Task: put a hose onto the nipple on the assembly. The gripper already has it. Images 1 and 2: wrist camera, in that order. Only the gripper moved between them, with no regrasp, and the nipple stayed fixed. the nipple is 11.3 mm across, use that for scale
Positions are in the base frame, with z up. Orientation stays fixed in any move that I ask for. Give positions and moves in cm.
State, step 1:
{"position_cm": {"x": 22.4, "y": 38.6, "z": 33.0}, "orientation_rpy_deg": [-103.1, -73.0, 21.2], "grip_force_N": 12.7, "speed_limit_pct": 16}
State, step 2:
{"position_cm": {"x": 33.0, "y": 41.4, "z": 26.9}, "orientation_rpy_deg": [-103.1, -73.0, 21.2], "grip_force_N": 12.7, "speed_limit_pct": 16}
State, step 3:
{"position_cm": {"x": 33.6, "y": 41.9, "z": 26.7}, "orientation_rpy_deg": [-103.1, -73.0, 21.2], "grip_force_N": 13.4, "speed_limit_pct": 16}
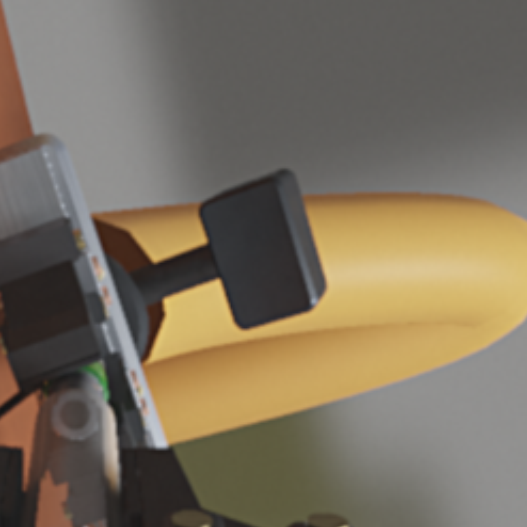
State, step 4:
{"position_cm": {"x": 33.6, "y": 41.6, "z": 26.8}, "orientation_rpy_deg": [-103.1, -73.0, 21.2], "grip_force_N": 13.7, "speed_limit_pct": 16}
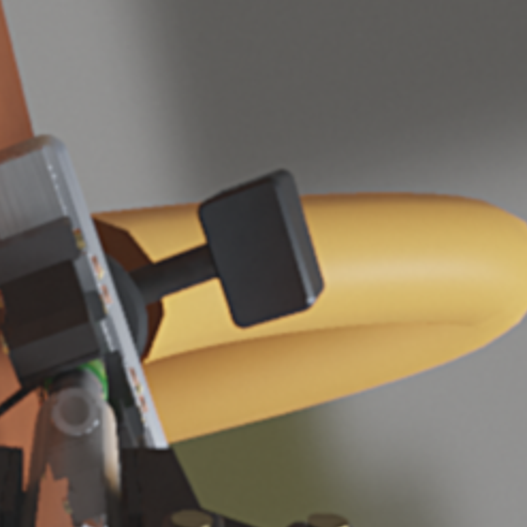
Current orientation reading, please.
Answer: [-103.1, -73.0, 21.2]

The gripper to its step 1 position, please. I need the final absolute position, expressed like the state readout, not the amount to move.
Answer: {"x": 22.4, "y": 38.6, "z": 33.0}
